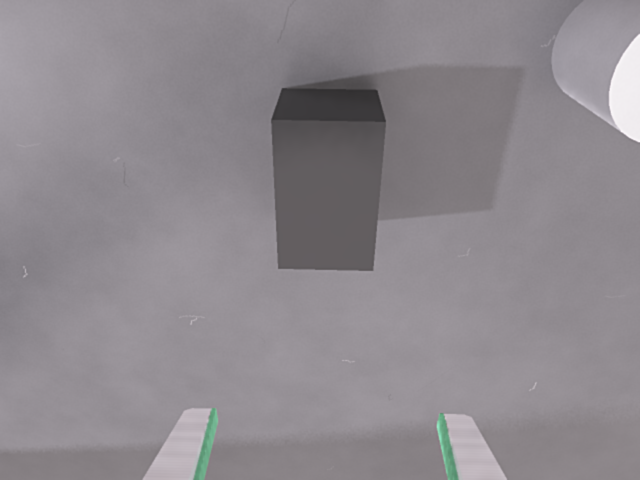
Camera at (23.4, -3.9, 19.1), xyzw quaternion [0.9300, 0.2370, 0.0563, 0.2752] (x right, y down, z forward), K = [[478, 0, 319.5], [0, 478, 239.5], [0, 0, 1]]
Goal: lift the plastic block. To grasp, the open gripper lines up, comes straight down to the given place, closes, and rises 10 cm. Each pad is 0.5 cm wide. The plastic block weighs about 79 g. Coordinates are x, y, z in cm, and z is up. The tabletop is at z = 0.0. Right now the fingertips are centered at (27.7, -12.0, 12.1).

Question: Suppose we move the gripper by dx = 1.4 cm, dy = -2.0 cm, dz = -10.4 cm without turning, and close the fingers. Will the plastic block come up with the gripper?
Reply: No.

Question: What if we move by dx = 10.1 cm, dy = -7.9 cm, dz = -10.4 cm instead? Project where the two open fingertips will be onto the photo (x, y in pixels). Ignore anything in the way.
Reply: (376, 393) and (469, 396)
